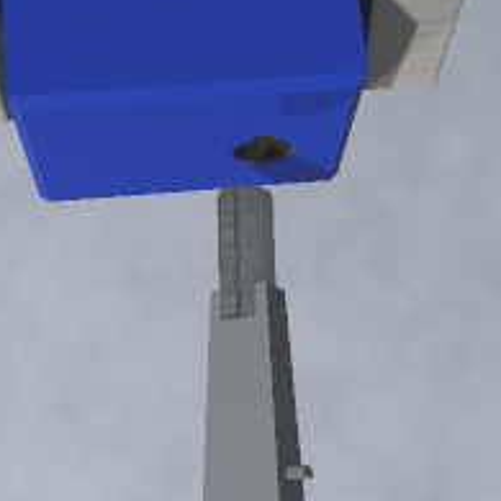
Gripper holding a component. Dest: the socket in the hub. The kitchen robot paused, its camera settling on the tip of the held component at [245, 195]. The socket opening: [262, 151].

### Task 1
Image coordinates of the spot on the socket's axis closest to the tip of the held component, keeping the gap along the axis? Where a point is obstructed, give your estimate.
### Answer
[267, 199]
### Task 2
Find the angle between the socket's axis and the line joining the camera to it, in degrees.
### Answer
69 degrees
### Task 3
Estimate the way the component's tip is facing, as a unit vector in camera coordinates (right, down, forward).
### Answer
[-0.02, -0.96, 0.27]
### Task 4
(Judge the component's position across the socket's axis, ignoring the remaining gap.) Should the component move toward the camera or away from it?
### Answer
away
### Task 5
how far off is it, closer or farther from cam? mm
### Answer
closer, 2 mm
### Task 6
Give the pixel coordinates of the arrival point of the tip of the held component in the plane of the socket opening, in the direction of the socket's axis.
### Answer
[240, 145]
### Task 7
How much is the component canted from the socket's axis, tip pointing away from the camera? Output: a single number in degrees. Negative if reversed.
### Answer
1
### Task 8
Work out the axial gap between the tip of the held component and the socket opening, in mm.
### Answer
5 mm
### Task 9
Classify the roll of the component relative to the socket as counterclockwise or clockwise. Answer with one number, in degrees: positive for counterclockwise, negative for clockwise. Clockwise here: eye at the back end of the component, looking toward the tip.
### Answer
32
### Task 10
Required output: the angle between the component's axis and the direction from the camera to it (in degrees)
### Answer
70 degrees
